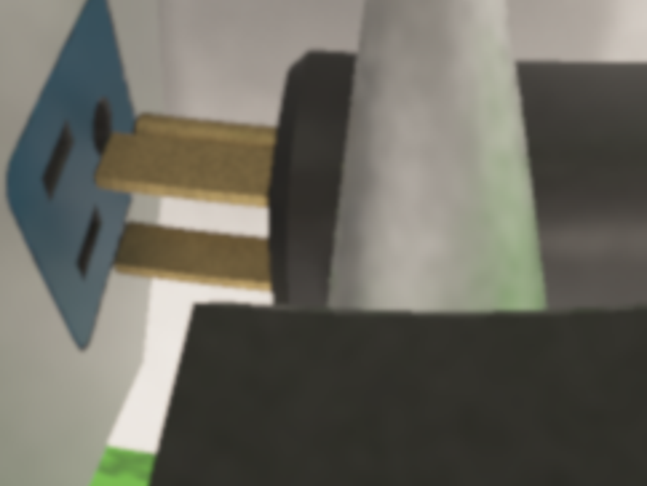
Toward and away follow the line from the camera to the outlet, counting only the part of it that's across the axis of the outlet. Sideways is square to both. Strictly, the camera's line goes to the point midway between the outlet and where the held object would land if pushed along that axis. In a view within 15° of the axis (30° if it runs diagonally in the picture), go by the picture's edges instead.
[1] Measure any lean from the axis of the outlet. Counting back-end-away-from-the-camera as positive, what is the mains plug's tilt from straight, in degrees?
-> 3 degrees
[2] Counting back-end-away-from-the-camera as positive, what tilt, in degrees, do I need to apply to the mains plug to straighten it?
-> -3 degrees
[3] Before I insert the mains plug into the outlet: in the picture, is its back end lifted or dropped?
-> Dropped
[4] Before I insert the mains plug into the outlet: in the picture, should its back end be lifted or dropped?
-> Lifted
